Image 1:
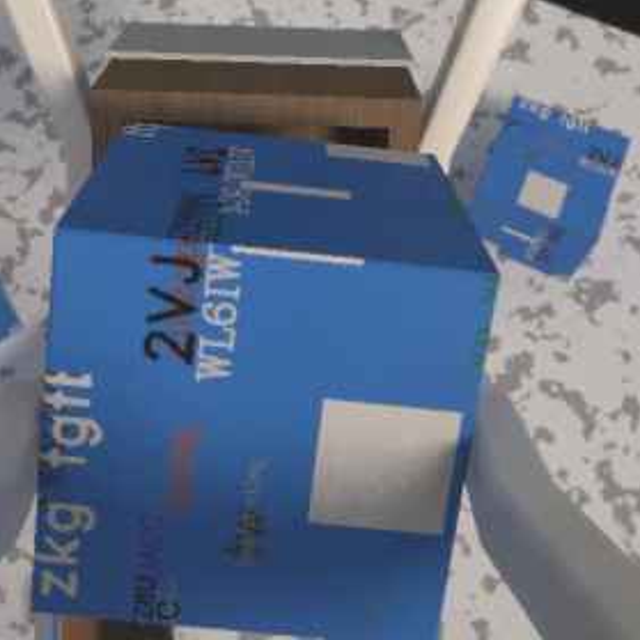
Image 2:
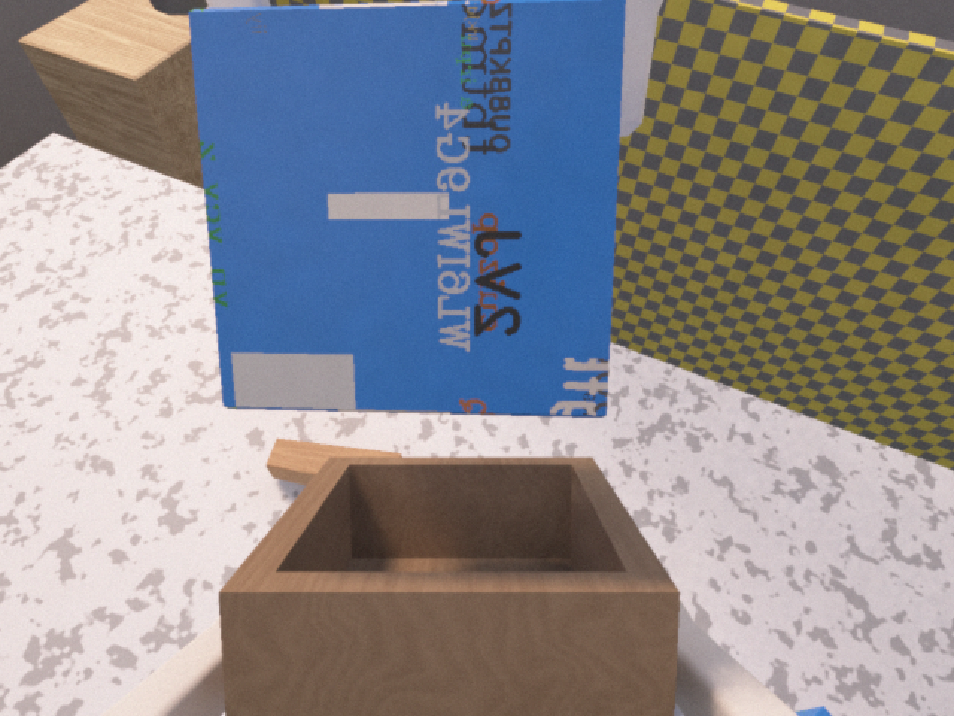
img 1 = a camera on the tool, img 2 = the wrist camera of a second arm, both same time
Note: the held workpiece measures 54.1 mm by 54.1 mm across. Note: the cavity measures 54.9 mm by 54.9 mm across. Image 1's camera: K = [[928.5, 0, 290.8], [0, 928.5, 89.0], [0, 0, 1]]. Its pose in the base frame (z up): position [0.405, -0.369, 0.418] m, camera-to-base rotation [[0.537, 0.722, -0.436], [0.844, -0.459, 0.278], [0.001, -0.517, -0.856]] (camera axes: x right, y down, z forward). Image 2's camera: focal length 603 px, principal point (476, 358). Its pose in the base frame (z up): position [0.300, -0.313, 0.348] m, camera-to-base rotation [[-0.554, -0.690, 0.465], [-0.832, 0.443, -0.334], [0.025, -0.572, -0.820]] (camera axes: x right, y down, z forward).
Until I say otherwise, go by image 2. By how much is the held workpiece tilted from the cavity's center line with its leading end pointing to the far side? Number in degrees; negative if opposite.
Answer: 4.2
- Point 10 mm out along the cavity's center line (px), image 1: (251, 267)
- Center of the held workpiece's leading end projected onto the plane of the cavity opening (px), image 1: (268, 215)
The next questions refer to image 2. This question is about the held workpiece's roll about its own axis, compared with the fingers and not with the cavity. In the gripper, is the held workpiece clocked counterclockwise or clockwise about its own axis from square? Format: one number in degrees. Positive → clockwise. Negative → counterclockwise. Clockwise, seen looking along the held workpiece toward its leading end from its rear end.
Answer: 5.4
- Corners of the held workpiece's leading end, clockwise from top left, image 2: (228, 408), (339, 343), (572, 346), (601, 418)
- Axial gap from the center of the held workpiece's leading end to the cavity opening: 28.6 mm
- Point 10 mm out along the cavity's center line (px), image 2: (456, 458)
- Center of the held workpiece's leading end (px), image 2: (437, 371)
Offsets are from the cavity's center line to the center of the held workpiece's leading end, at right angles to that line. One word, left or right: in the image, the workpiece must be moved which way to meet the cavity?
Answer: right
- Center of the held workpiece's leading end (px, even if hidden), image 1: (265, 280)
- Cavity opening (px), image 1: (253, 245)
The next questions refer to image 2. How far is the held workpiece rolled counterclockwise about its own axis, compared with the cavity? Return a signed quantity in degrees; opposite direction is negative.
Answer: -4.6
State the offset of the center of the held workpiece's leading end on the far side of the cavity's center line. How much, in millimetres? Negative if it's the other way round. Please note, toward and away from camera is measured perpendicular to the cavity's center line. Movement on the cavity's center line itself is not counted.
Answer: -7.1
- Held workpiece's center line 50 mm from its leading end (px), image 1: (255, 441)
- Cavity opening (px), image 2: (456, 506)
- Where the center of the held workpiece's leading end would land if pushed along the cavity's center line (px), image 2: (439, 520)
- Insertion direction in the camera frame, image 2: [0.00, 0.99, 0.13]
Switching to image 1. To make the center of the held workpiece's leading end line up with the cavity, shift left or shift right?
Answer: Left
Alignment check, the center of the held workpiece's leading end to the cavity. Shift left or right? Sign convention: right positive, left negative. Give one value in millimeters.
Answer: -2.8
